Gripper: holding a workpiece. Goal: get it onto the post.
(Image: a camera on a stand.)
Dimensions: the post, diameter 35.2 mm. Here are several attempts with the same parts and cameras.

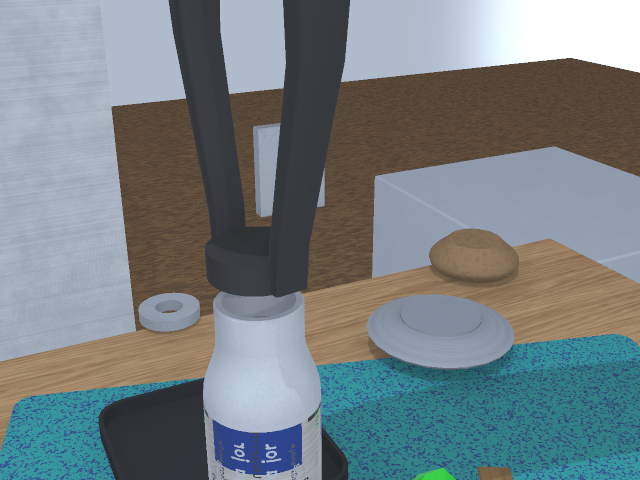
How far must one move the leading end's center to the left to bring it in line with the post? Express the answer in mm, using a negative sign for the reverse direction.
0.0
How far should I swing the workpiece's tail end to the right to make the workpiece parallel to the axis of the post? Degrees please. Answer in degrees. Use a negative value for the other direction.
0
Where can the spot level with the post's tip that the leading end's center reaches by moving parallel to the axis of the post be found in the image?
(258, 299)

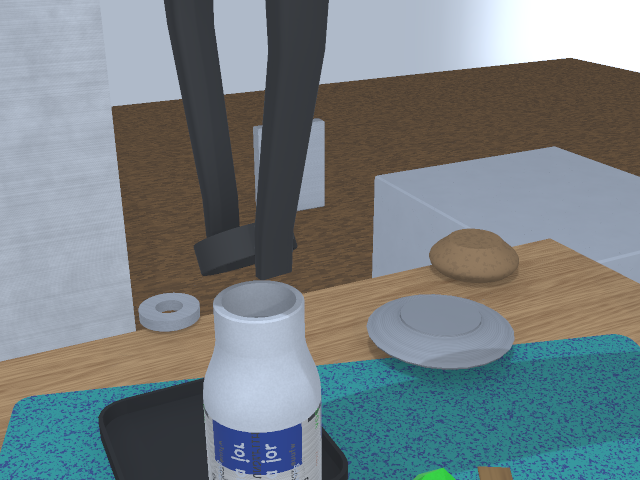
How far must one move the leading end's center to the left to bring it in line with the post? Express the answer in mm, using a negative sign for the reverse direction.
-2.7
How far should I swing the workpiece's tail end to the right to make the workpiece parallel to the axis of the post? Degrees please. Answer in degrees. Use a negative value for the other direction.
14
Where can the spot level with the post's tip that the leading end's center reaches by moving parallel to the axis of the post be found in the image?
(251, 292)

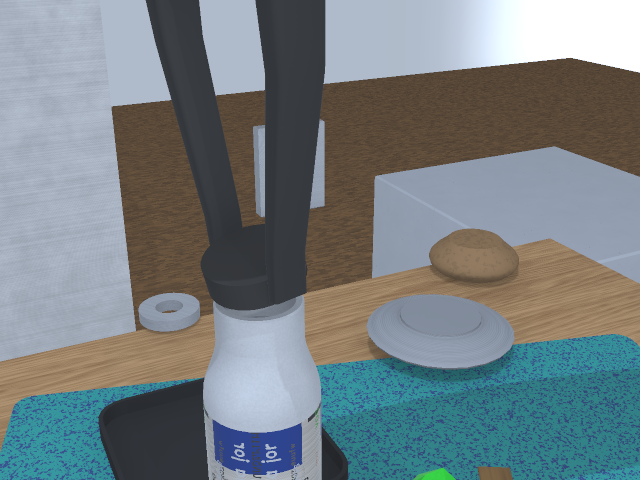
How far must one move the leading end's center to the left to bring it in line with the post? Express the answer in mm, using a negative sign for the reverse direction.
-0.1
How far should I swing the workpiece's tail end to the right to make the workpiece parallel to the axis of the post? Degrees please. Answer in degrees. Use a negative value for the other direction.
11
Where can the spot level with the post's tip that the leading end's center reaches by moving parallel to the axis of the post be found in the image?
(258, 299)

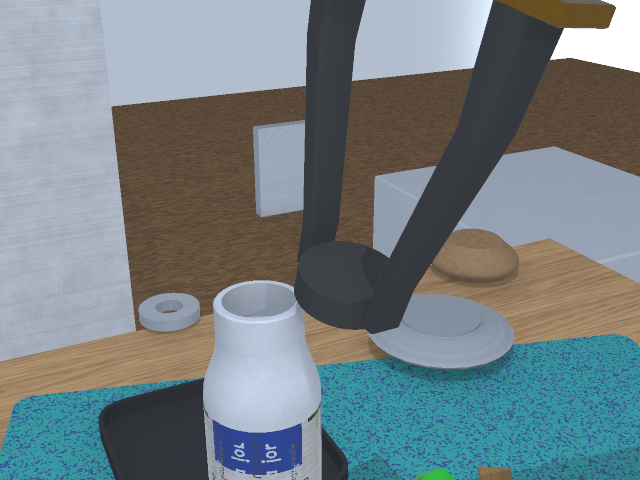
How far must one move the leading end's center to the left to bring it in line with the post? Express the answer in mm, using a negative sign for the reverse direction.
32.6
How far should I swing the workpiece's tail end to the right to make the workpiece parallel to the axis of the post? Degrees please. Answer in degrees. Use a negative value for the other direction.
-9
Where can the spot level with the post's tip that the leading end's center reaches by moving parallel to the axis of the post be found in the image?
(344, 307)

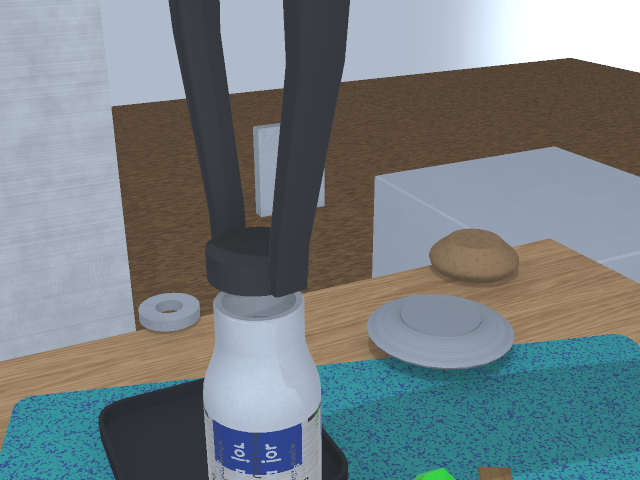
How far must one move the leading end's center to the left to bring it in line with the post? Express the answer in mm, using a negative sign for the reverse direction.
0.0
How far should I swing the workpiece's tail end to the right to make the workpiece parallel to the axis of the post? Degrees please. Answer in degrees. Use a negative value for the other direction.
0
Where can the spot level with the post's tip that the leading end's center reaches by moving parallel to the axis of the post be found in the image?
(258, 299)

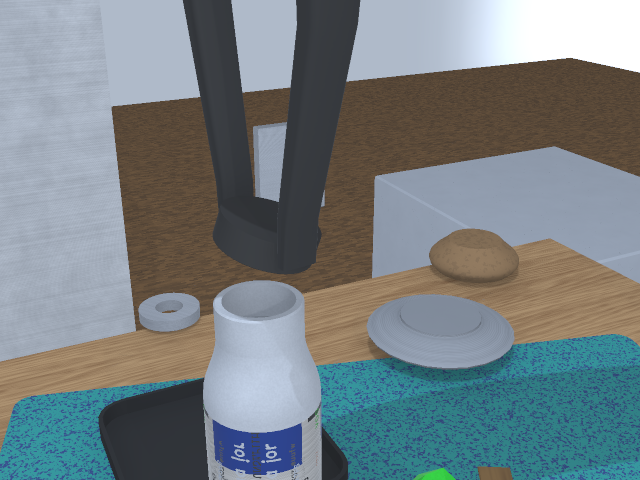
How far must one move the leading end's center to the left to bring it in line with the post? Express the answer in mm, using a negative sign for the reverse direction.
2.2
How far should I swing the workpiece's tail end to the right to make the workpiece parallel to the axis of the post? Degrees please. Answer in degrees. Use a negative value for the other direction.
-18
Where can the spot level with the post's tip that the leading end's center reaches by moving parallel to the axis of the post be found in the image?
(264, 301)

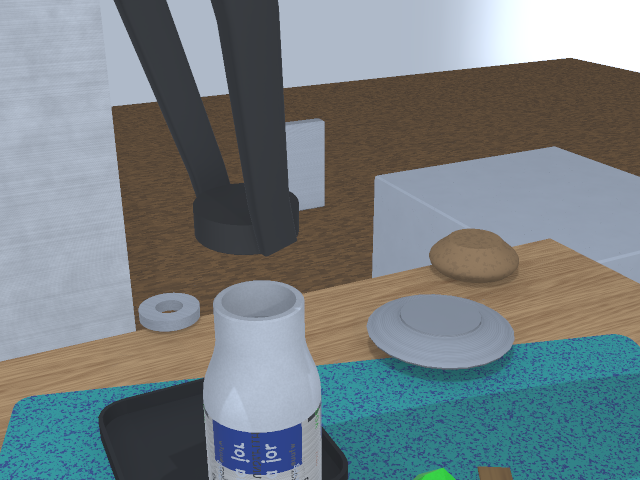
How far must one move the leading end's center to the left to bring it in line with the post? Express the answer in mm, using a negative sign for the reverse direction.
-3.4
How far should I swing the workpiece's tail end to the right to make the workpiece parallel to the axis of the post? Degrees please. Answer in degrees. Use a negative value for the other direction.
-1
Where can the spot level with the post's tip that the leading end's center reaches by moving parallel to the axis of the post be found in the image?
(249, 299)

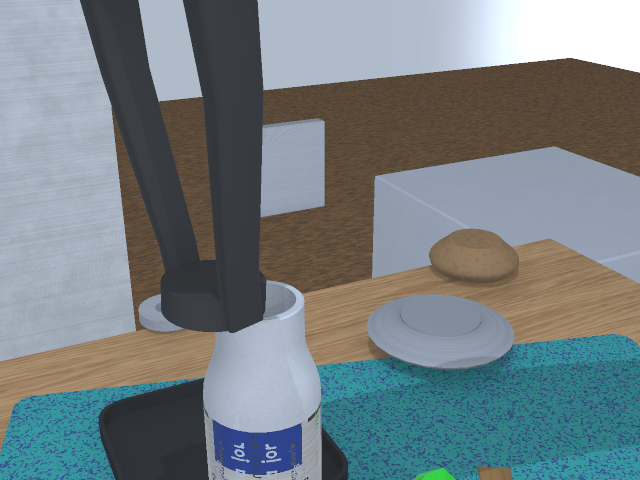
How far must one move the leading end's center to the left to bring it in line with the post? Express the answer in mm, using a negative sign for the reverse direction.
-17.2
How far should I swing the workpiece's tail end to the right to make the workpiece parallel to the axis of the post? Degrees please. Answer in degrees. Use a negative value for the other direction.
-3
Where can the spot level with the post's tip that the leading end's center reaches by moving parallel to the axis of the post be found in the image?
(213, 311)
